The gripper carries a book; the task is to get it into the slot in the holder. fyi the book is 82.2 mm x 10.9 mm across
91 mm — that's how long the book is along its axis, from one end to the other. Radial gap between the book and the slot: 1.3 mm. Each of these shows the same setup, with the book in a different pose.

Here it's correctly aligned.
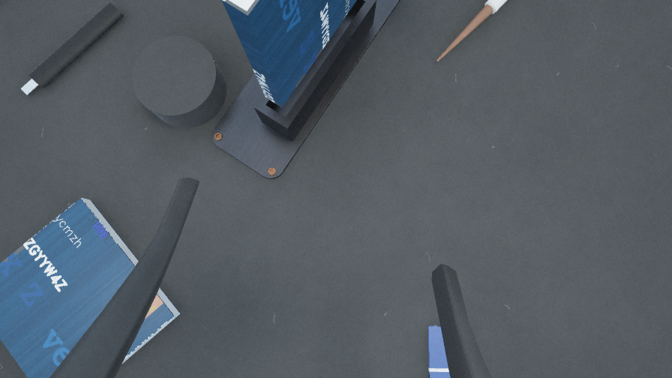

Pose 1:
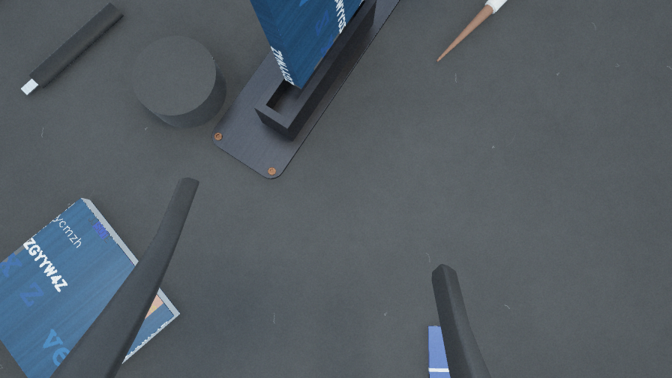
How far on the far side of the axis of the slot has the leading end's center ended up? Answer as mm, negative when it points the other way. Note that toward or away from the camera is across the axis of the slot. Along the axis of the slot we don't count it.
13.3

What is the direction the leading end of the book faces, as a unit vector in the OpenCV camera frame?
[0.10, 0.22, 0.97]

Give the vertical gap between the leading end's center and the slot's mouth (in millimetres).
1.0 mm

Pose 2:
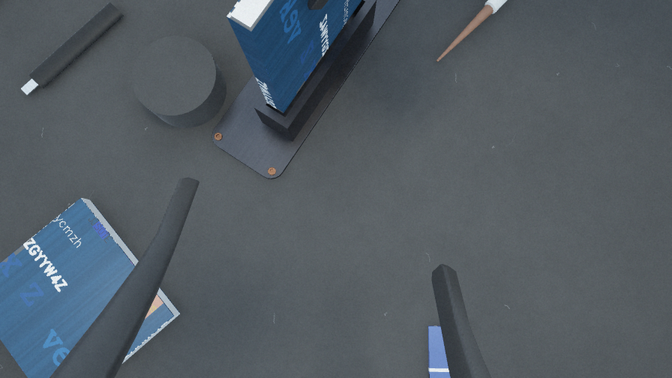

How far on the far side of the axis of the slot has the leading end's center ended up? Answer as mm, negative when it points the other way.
0.5

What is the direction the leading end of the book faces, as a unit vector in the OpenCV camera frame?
[0.01, 0.15, 0.99]

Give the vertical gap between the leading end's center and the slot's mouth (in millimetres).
0.4 mm

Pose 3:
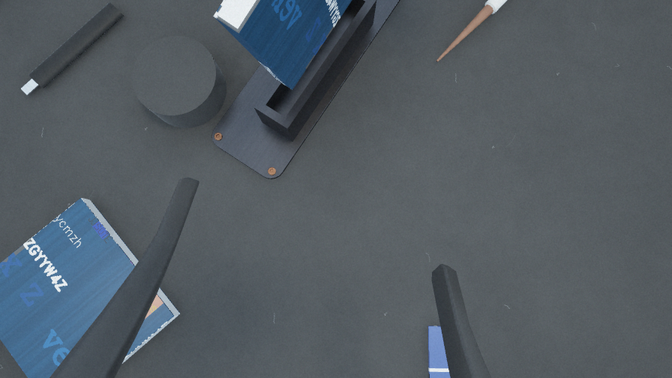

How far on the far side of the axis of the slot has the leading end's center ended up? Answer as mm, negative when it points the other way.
8.6

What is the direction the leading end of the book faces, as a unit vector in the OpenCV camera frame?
[0.10, -0.01, 0.99]

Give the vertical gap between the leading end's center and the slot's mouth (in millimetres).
17.6 mm
